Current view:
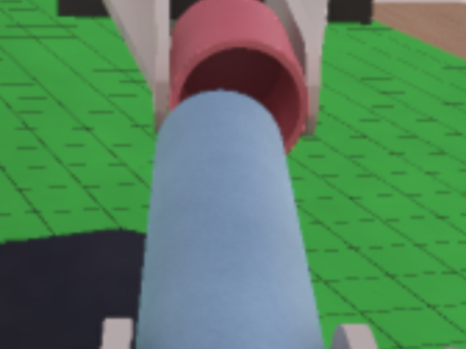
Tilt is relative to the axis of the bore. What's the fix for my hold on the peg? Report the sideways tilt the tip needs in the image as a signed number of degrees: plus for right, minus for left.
-2°
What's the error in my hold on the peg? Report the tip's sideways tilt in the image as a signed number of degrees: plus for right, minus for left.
2°
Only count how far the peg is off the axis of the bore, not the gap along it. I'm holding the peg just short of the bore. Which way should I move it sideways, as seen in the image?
Right.
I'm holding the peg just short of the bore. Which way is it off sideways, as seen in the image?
Left.
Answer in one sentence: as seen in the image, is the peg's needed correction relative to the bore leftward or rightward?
Its needed correction is rightward.
